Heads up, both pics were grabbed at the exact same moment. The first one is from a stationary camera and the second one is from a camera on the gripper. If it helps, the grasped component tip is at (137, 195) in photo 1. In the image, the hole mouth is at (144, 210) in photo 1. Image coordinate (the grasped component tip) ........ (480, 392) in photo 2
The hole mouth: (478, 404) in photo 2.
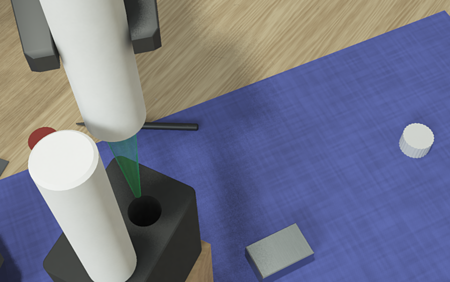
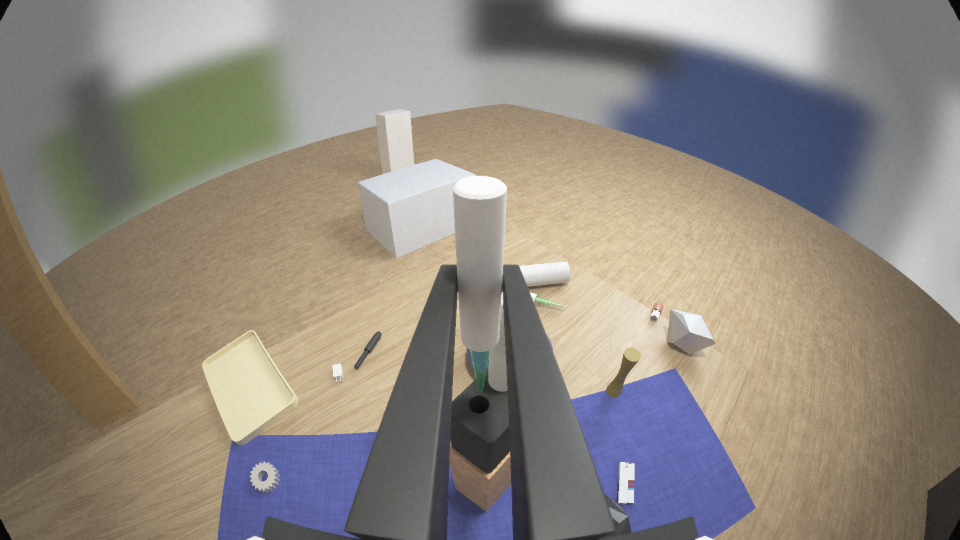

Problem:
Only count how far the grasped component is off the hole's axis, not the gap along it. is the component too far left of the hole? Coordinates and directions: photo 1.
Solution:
yes
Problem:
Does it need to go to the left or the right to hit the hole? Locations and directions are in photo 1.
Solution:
right
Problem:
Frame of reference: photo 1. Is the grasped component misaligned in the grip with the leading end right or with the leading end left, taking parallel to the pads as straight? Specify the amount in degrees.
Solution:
0°
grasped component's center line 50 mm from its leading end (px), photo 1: (113, 109)
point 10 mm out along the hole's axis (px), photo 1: (141, 198)
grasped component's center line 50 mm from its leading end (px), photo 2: (480, 332)
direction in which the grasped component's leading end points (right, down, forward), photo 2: [0.00, 0.79, 0.61]
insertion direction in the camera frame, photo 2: [0.00, 0.80, 0.61]
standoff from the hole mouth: 12.8 mm
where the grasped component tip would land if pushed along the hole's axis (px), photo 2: (480, 404)
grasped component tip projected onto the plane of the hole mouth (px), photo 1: (142, 211)
